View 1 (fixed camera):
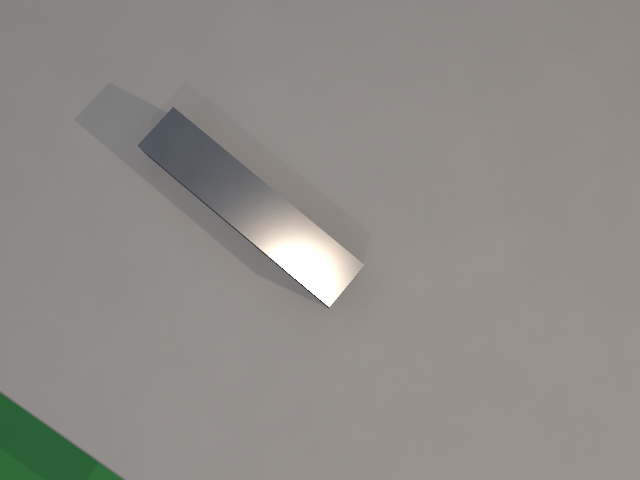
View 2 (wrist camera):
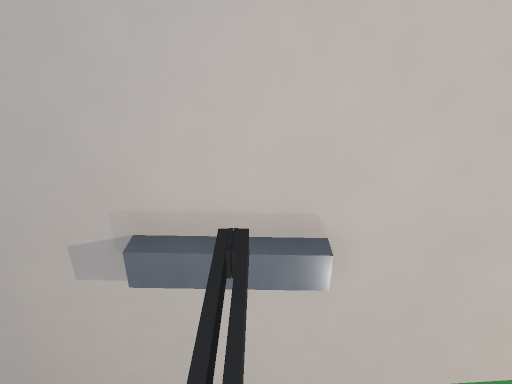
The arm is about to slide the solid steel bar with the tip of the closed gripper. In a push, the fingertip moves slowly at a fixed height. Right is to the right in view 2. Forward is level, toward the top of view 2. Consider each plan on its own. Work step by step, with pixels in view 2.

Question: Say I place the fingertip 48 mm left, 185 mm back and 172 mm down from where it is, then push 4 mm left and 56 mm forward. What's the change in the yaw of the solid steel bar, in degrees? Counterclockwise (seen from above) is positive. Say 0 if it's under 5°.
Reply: Center of mass: [229, 262]
Path: [204, 296] to [197, 252]
Looking along the push, its line passes 32 mm left of the center of mass.
Pushing on the left turns it clockwise.
Answer: -18

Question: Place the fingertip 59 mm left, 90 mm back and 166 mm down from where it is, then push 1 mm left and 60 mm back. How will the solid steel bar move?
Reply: Center of mass: [229, 262]
Path: [185, 222] to [190, 273]
Looking along the push, its line passes 40 mm right of the center of mass.
Pushing on the right turns it counterclockwise.
Answer: It slides, and turns counterclockwise by about 20° (seen from above).

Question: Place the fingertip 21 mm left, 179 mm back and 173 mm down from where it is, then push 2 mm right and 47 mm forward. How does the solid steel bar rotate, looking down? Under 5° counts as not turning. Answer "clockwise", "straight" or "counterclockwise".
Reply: Center of mass: [229, 262]
Path: [230, 290] to [230, 254]
The line of the push goes through the center of mass.
That leaves almost no lever to turn it.
Answer: straight

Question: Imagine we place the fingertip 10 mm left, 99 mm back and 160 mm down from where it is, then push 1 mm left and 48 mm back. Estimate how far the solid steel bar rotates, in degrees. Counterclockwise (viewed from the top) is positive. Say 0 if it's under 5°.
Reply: Center of mass: [229, 262]
Path: [237, 233] to [238, 274]
Looking along the push, its line passes 9 mm left of the center of mass.
Pushing on the left turns it clockwise.
Answer: -15
